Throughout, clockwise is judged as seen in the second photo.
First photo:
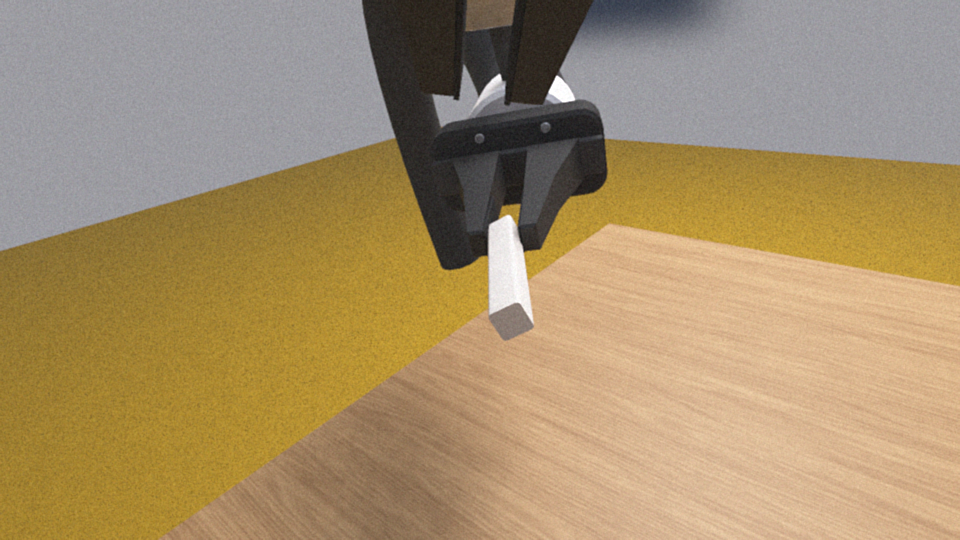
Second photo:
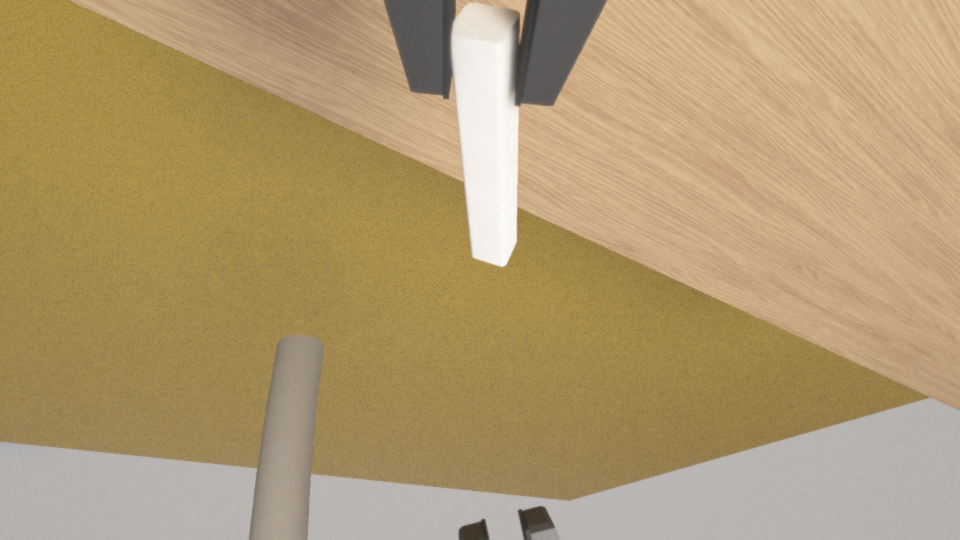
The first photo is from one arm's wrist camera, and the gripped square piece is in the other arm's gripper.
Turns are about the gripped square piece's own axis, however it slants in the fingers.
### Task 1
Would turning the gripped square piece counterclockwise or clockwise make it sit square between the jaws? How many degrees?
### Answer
19 degrees counterclockwise

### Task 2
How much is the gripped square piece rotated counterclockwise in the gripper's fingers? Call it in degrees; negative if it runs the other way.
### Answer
-19
